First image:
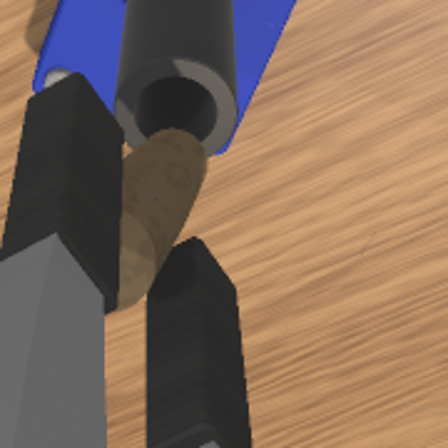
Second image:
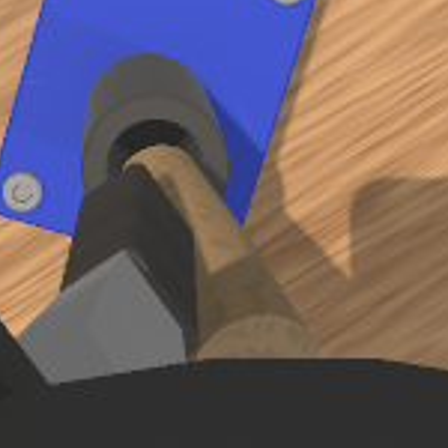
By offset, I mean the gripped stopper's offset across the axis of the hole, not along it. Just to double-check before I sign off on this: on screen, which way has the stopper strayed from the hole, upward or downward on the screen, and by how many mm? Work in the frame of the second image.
Upward, 1 mm

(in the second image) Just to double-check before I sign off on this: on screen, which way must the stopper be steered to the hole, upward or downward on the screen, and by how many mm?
Downward, 1 mm

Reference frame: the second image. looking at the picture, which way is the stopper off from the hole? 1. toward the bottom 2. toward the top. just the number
2

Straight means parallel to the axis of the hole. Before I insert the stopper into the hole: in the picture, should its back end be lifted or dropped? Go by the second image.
Lifted

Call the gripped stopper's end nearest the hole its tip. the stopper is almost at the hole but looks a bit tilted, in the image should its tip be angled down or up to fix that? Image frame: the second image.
its tip should be angled down.

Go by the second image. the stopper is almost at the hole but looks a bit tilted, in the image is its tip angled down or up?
its tip is angled up.

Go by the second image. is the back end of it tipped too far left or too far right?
right

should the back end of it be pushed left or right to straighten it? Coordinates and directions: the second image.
left
